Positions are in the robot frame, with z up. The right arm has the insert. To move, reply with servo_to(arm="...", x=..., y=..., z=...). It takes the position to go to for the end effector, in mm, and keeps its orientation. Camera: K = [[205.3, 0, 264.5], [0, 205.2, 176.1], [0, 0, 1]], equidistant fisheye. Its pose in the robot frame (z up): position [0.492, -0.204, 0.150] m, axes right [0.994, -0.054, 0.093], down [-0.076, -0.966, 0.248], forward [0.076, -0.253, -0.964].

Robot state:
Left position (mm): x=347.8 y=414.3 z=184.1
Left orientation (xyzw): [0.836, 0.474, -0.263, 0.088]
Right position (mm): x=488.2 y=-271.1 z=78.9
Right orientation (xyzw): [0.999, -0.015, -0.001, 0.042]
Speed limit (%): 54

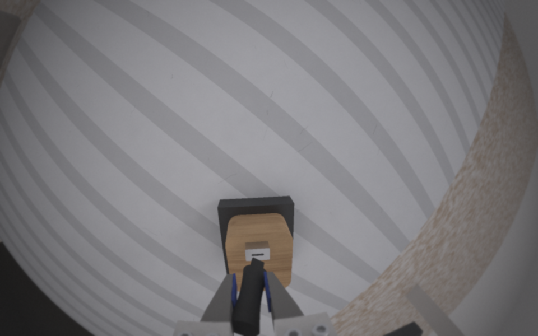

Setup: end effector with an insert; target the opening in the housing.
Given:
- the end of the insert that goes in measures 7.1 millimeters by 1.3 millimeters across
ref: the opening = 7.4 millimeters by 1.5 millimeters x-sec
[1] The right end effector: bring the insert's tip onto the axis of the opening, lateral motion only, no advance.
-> servo_to(arm="right", x=488.3, y=-275.5, z=78.9)
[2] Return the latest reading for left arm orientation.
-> [0.836, 0.474, -0.263, 0.088]
